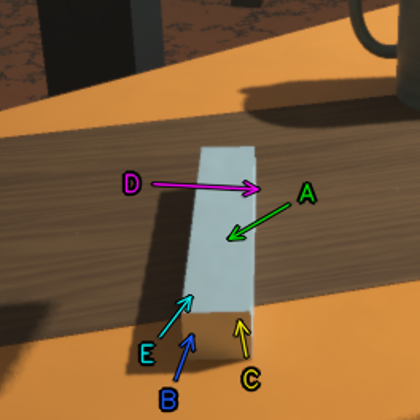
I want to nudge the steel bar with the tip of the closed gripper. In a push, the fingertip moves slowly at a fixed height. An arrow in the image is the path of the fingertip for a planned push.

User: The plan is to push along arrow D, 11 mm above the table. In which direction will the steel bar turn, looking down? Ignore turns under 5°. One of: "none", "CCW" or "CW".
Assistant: CW
